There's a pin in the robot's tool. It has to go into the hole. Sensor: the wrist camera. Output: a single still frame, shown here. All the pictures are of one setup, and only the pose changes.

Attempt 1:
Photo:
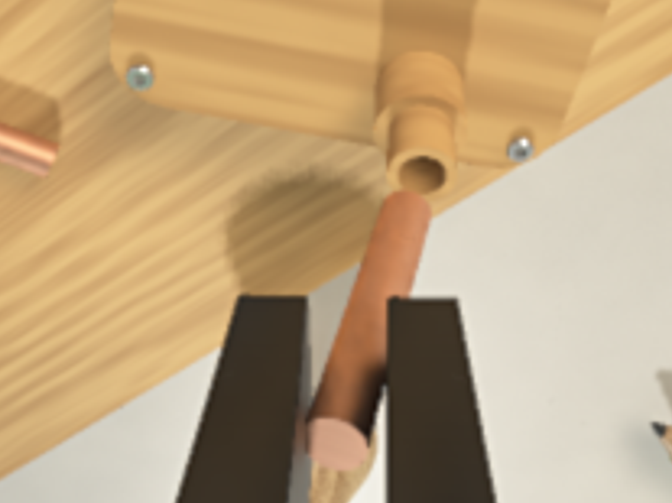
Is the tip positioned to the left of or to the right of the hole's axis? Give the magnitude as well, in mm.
2.3 mm left
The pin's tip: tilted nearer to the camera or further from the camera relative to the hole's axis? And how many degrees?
6° further

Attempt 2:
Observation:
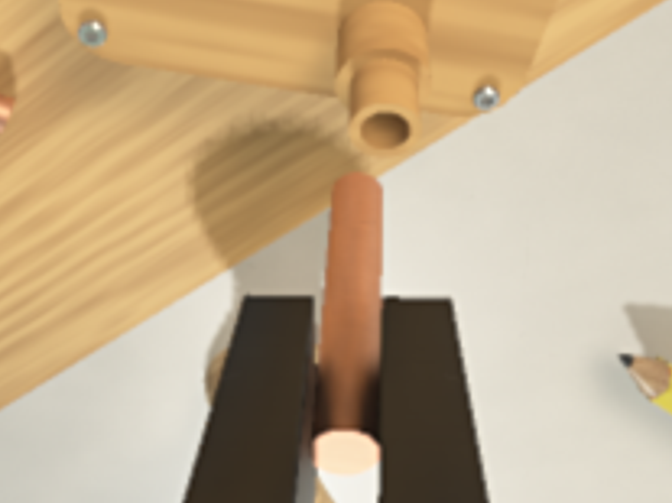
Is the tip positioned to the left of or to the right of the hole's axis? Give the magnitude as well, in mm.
3.8 mm left
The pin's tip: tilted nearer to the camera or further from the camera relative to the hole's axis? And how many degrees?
4° further

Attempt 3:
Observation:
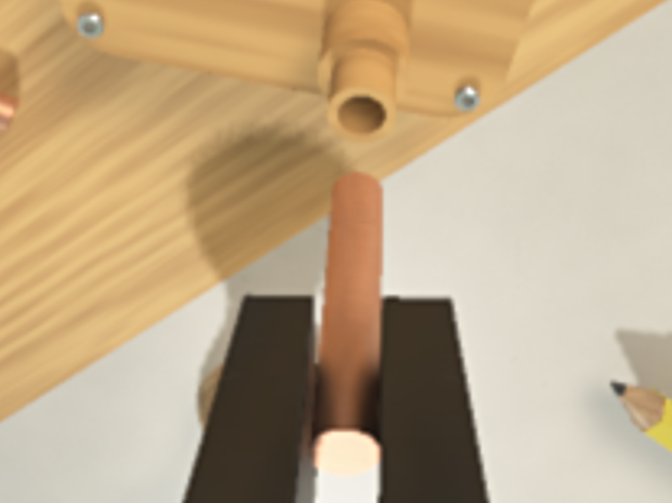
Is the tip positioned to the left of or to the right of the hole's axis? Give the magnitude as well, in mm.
0.0 mm
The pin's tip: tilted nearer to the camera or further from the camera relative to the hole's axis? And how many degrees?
0°

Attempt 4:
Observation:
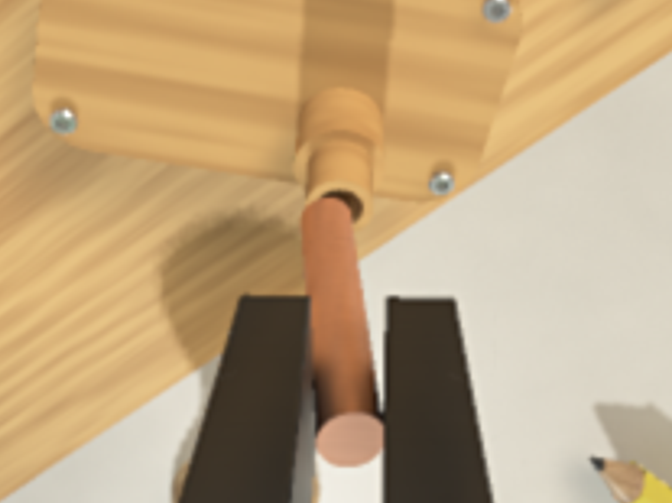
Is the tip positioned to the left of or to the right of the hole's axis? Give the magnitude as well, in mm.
1.8 mm left
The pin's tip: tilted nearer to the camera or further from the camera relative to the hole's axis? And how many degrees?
6° further

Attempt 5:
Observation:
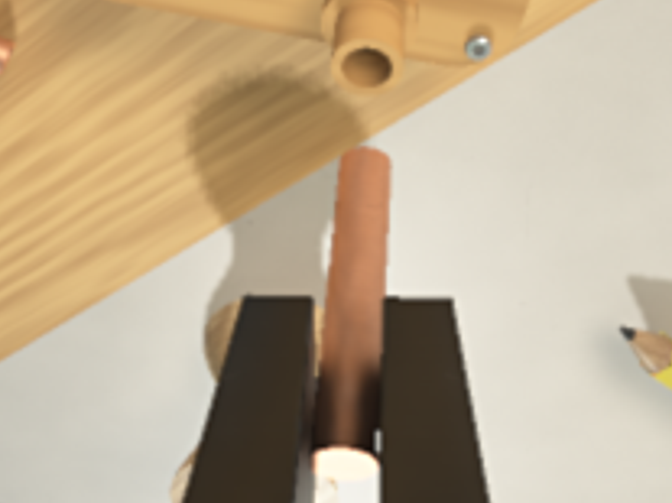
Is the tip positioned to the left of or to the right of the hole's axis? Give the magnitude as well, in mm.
0.6 mm right
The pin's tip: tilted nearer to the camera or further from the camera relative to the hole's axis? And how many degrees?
7° nearer

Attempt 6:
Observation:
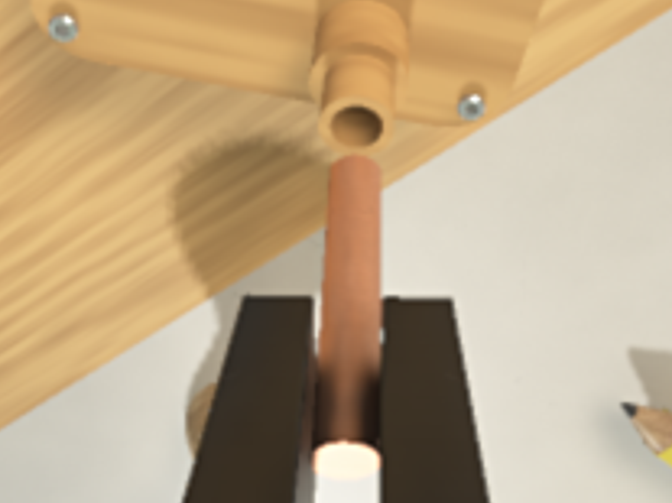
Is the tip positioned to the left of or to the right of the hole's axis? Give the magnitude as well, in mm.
0.2 mm right
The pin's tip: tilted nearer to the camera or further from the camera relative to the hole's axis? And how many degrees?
7° nearer

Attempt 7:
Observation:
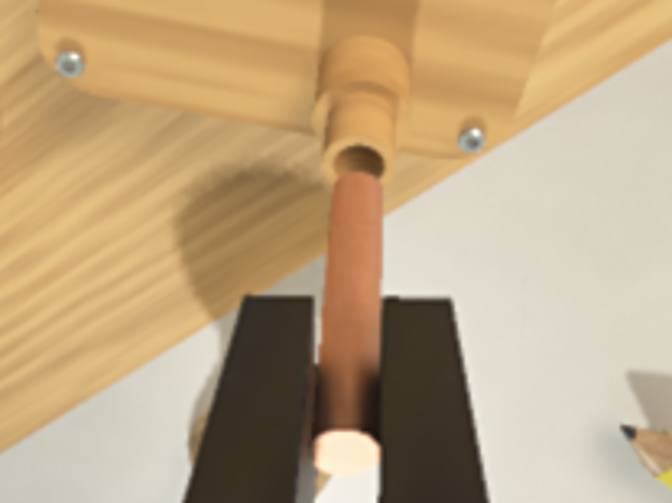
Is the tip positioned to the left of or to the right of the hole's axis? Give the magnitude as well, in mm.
0.0 mm
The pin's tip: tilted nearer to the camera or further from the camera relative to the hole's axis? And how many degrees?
0°

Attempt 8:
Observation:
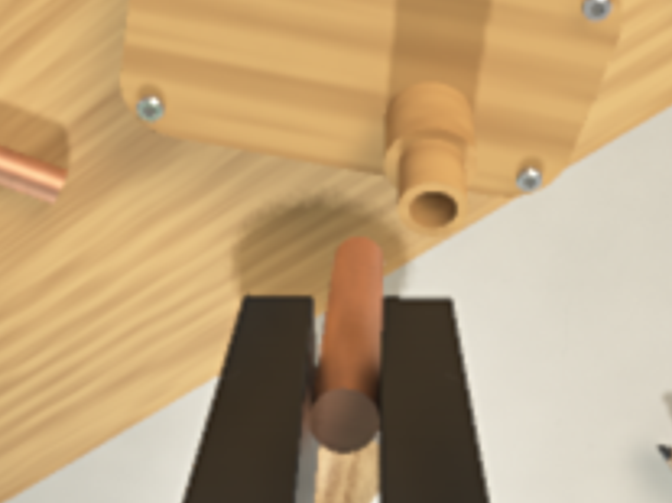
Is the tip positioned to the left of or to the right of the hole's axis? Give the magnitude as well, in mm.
10.2 mm left
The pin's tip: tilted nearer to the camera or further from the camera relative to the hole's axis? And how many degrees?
22° further
